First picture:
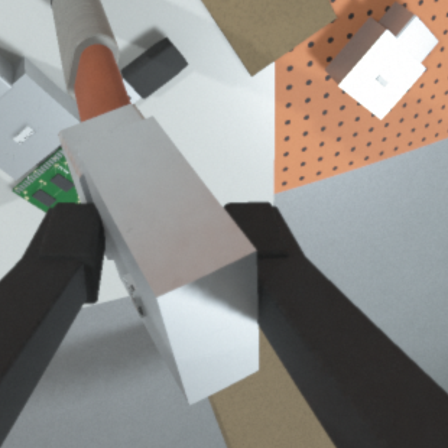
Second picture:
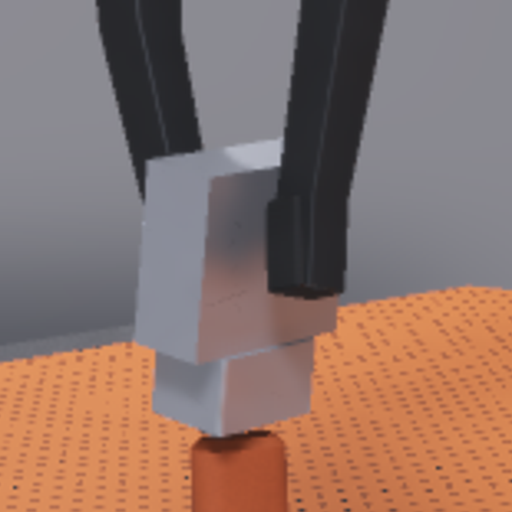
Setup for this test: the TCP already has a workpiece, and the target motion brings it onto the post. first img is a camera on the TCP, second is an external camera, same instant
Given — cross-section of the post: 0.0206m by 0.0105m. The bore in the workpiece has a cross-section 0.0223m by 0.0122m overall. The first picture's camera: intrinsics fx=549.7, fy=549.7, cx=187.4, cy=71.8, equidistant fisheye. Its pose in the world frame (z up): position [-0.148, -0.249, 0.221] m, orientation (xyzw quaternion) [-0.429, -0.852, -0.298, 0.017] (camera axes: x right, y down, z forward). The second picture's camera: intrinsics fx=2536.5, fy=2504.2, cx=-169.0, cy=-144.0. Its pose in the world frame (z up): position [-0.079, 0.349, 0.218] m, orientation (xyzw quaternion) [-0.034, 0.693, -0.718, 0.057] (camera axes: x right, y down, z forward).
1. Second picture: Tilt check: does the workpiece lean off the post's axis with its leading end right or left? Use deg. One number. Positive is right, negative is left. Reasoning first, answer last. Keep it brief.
Leading end at x=230, y=412
50 mm back along its center line: x=249, y=179
If it were straight, that would be at x=222, y=172
The difference has a component of 26.8 px right
At about 4.91 px/mm, that's 26.8 / 4.91 = 5.5 mm
Its back end leans asin(5.5 / 50) = 6° that way, so its leading end points left
Answer: -6
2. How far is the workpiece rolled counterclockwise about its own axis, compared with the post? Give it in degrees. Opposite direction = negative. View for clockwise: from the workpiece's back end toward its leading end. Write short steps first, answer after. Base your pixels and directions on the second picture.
Across its leading end, its midline runs from x=195, y=399 to x=267, y=425
Matched to the post, that would run from x=210, y=397 to x=252, y=428
So it's rolled about 23° counterclockwise
Answer: 23
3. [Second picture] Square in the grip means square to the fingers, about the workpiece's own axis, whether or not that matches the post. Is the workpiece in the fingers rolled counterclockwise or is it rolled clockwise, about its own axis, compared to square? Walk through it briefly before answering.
Across its leading end, its midline runs from x=195, y=399 to x=267, y=425
Square in the fingers, that would run from x=200, y=398 to x=262, y=426
So it's rolled about 8° counterclockwise
Answer: counterclockwise
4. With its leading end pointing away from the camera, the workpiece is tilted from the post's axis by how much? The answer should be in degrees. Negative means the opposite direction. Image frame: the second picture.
8
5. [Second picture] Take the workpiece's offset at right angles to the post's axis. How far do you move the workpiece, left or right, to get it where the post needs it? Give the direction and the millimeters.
1.3 mm right
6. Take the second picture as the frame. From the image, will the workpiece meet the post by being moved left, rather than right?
No
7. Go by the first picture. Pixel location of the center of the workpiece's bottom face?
x=108, y=162
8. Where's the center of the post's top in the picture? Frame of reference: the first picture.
x=116, y=152
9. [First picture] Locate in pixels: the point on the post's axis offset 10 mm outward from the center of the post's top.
x=124, y=178
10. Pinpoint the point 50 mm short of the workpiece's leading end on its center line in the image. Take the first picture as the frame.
x=205, y=322
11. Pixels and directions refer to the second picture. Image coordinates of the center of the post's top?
x=237, y=435
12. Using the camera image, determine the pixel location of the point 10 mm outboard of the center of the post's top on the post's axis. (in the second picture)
x=235, y=387
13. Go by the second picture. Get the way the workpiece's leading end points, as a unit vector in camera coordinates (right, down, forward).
[-0.06, 0.99, 0.11]
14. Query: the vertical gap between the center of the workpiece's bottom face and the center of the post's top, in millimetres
4.4 mm
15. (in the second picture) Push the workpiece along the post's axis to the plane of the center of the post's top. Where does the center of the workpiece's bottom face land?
x=231, y=433
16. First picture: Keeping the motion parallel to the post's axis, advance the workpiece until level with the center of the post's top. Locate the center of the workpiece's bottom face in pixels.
x=105, y=151
